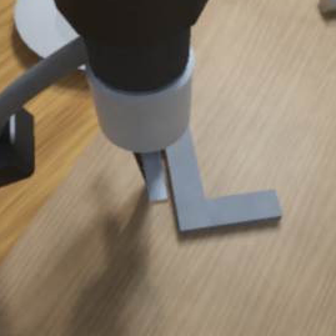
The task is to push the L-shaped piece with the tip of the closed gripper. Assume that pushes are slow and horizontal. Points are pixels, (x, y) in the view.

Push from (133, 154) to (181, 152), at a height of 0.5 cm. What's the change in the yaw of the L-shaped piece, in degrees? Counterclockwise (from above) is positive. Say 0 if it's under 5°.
-13

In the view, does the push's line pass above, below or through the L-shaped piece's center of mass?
Above it

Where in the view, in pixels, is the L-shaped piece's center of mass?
(206, 189)

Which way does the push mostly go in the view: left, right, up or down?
right
